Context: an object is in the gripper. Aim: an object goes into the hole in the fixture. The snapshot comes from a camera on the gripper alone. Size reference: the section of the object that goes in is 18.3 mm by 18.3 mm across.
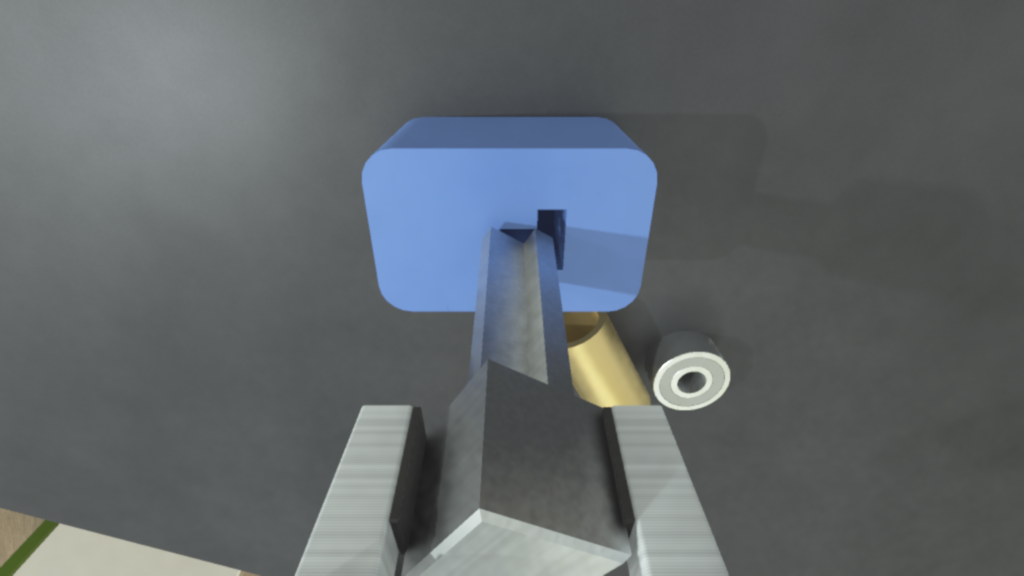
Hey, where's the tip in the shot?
[512, 246]
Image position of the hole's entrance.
[532, 240]
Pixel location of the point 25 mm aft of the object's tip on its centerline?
[512, 295]
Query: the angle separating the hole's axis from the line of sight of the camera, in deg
24°
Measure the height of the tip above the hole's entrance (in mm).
3.3 mm
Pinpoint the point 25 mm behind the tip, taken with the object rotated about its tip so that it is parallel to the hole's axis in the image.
[511, 285]
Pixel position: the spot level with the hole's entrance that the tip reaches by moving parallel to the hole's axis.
[512, 242]
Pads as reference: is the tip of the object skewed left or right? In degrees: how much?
0°
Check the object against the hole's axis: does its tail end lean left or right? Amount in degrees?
0°
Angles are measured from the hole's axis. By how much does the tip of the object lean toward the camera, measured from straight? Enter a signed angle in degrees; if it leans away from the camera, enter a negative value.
7°
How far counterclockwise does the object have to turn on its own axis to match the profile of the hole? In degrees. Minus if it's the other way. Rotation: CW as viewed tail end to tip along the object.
+31
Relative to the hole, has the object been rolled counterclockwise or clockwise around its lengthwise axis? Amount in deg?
clockwise, 31°
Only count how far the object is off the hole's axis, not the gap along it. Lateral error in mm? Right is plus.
-6.4 mm
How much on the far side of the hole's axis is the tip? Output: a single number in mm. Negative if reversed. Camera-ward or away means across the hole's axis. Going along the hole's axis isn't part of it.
+0.1
